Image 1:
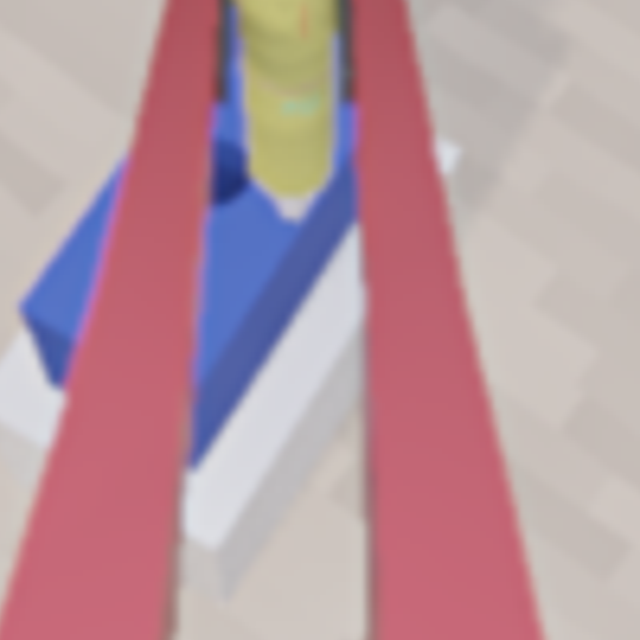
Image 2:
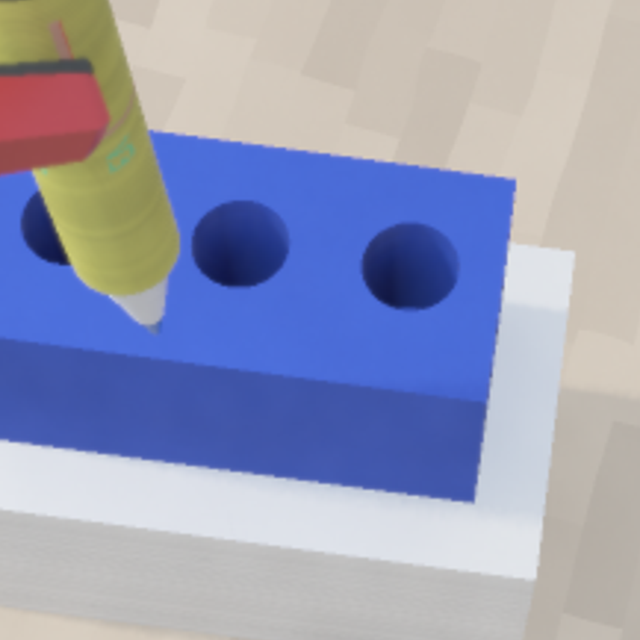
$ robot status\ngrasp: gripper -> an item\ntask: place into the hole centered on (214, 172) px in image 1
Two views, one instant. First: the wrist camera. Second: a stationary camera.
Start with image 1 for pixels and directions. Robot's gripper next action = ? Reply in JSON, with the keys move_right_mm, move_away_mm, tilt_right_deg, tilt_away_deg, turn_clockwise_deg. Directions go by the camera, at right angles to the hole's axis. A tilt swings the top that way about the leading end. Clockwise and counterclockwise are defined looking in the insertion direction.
{"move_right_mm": -12.7, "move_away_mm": 15.5, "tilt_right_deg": 1, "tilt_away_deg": 2, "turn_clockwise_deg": 0}
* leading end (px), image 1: (293, 222)
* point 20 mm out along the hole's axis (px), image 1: (210, 116)
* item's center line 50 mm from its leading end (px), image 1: (288, 74)
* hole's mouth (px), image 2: (240, 243)
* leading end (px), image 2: (155, 330)
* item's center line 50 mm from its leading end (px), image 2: (82, 128)
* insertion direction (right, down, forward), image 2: [-0.06, 0.44, 0.89]
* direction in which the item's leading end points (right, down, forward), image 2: [-0.02, 0.45, 0.89]
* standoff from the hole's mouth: 12.0 mm
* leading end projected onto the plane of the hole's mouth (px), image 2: (165, 368)
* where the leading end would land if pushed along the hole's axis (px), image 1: (292, 253)
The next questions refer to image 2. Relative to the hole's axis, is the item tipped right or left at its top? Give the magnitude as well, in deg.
left, 2°
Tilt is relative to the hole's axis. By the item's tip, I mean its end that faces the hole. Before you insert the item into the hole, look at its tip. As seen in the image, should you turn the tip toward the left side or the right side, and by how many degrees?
The left side, 2 degrees
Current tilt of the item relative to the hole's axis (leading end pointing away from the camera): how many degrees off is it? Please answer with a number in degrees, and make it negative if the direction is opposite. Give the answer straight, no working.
-1
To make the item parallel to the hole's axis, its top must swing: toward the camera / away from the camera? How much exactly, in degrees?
toward, 1°
